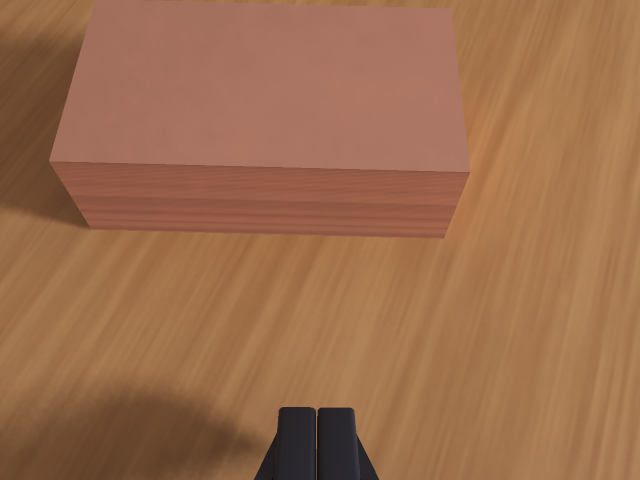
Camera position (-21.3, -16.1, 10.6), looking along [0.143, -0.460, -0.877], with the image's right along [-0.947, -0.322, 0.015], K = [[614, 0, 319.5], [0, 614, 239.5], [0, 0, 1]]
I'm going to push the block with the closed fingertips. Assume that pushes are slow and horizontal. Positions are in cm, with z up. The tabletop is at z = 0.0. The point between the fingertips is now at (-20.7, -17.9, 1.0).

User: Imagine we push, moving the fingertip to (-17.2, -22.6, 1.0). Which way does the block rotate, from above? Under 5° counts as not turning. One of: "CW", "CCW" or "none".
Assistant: CW
